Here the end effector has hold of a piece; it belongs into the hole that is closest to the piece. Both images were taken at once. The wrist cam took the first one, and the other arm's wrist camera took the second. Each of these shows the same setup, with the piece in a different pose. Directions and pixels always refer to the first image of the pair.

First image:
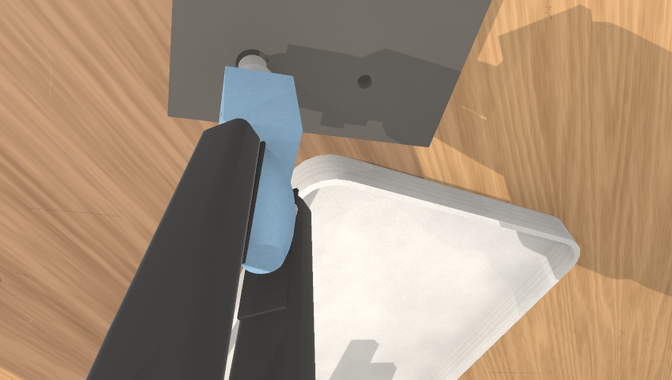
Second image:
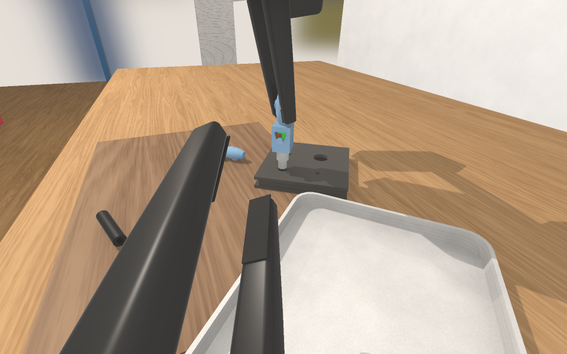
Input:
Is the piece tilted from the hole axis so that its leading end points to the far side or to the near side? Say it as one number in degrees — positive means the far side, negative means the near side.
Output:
0
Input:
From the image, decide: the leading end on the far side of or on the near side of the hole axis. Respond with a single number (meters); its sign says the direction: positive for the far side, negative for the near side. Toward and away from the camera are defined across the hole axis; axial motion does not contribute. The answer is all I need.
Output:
0.0000
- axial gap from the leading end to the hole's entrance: 0.0017 m

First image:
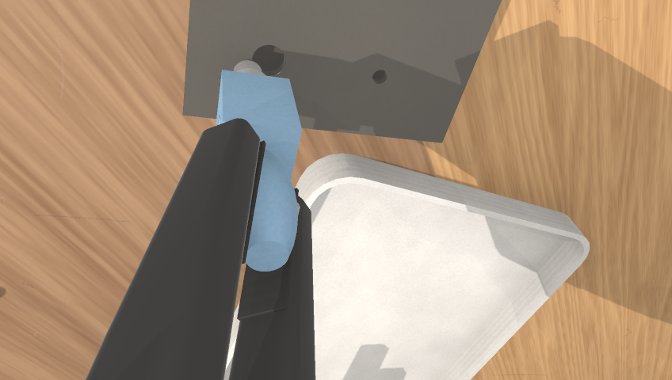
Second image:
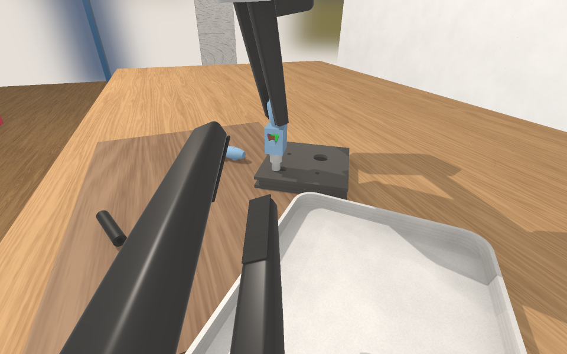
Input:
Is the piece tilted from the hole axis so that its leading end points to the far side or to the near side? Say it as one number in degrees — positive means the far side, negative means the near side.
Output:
0
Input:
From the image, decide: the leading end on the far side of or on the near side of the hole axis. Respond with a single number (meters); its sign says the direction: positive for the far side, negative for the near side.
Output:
+0.0023
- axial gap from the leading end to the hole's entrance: 0.0010 m
